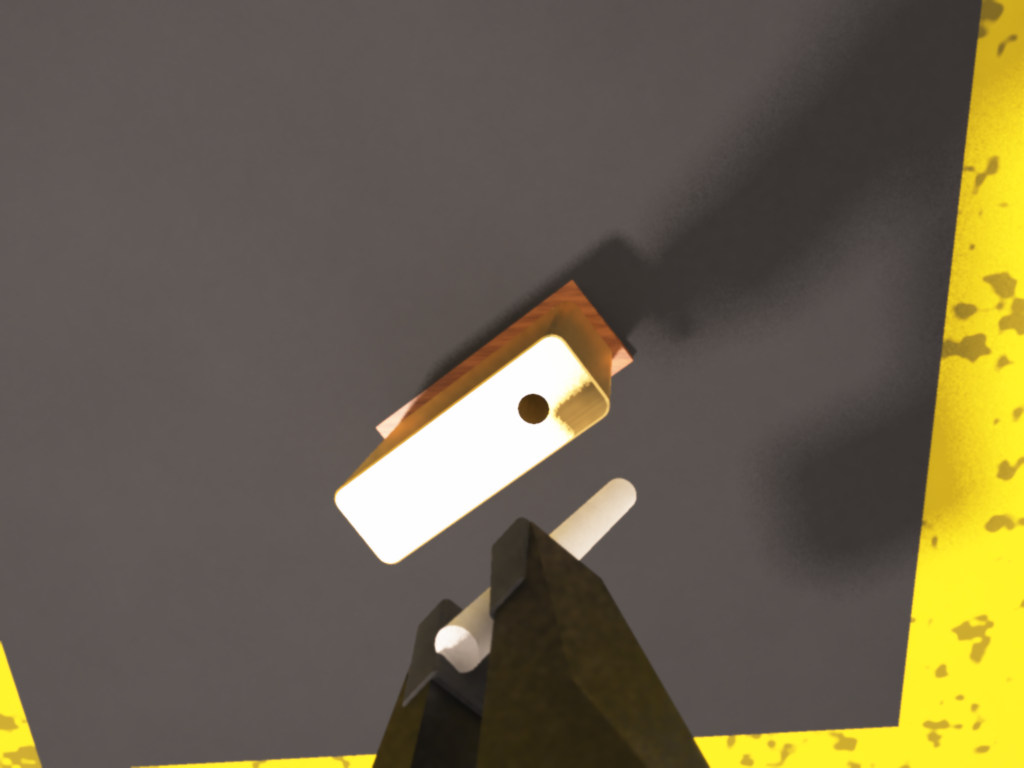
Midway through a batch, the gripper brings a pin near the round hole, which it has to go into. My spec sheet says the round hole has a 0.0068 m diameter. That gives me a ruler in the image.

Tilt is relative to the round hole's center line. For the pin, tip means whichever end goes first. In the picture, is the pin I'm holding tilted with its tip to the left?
No
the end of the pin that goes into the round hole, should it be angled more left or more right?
left
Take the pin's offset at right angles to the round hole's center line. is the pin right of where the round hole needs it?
yes
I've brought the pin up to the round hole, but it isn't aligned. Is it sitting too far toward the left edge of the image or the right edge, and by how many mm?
The right edge, 20.2 mm
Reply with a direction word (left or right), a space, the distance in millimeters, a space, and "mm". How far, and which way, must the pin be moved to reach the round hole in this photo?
left 20.2 mm
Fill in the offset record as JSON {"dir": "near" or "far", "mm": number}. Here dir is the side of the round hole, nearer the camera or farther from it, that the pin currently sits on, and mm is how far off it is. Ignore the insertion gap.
{"dir": "far", "mm": 11.9}
